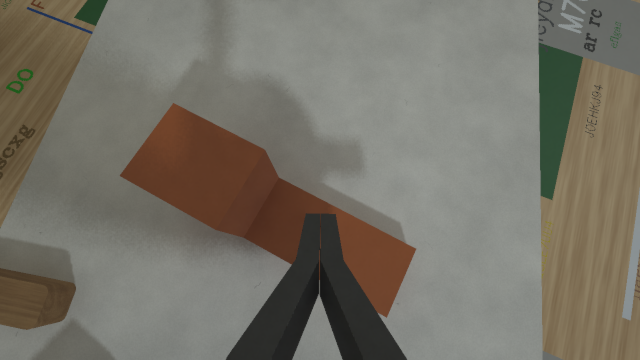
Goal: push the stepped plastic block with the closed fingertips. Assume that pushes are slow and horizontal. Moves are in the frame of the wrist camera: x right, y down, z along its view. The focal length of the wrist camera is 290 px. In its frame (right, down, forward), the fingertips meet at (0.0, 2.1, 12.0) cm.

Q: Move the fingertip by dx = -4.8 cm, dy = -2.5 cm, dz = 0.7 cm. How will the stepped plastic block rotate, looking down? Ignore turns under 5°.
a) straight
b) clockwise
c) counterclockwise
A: a

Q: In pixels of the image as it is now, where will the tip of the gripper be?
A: (210, 171)

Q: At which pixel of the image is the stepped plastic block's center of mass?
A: (254, 201)

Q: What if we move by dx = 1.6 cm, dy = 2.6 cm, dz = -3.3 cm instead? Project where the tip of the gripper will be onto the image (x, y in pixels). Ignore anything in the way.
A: (372, 338)

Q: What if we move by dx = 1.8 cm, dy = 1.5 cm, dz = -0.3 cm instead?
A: (365, 269)

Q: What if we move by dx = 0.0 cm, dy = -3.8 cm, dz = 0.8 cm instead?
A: (320, 141)

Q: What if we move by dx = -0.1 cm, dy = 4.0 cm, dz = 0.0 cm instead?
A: (317, 328)

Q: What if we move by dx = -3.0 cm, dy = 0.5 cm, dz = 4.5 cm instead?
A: (267, 225)

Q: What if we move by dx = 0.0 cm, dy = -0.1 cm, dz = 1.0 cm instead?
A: (320, 225)
